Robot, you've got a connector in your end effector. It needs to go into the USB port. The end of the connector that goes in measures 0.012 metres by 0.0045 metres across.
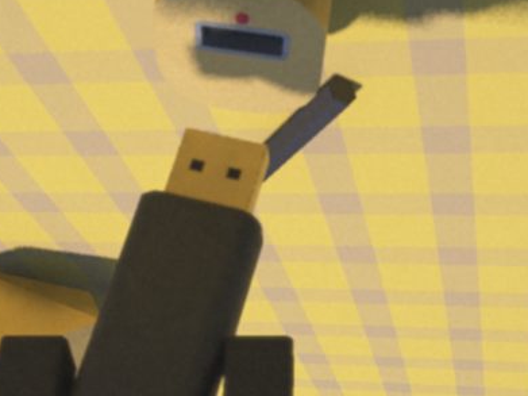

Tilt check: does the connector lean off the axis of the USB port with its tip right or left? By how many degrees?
8° right

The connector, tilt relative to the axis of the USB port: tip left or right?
right

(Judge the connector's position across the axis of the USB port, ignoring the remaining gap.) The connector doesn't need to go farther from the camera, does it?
Yes, it does.

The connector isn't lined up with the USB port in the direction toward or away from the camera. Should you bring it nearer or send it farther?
Farther

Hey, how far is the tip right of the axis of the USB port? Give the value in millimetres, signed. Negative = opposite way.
0.4
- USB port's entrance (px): (242, 41)
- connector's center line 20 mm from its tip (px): (187, 268)
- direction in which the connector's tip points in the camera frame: [0.25, -0.91, 0.32]
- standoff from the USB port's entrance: 18.1 mm
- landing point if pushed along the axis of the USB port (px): (245, 38)
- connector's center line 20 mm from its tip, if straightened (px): (207, 271)
